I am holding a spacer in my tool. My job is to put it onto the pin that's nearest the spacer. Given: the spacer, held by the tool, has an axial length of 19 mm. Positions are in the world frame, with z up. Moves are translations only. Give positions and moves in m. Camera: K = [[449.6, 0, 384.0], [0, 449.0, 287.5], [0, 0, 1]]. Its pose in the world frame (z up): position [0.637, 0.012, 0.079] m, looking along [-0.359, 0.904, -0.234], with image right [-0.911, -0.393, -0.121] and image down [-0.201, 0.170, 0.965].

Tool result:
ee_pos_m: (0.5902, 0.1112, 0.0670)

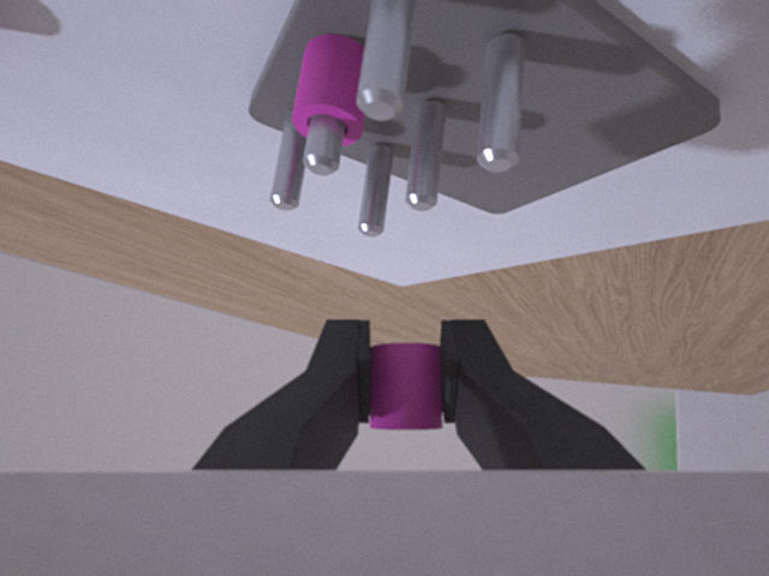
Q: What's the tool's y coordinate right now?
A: 0.1112 m

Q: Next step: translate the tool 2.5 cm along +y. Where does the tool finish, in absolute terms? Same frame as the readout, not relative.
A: (0.5902, 0.1362, 0.0670)

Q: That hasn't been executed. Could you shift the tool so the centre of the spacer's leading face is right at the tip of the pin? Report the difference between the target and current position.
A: (0.0000, 0.0000, -0.0362)
